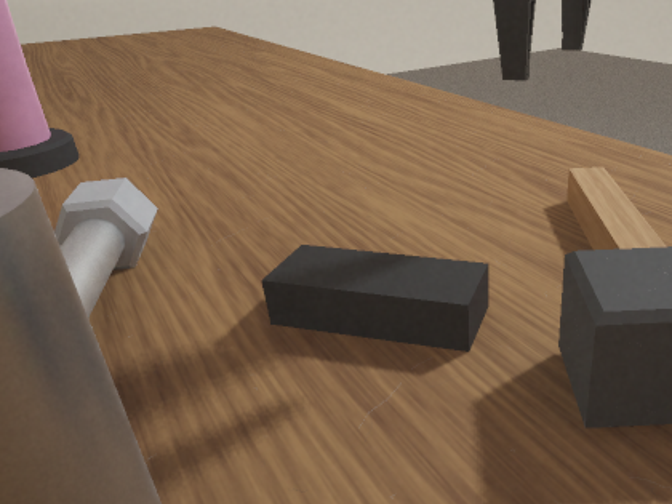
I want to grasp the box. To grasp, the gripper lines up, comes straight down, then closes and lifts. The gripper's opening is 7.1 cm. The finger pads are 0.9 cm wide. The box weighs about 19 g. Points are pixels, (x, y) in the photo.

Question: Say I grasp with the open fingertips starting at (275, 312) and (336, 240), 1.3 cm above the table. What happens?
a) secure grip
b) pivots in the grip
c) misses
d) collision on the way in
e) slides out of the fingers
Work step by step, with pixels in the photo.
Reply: Way in: clear.
The fingers overlap it by 1.0 cm from their tips.
Width at the pads: 3.7 cm
Once gripped, the pads press on it about 5° from head-on.
Weight: about 19 g
Center of mass: (379, 294), 3.9 cm horizontally from the middle of where it's gripped
The pads can hold that.
Answer: a
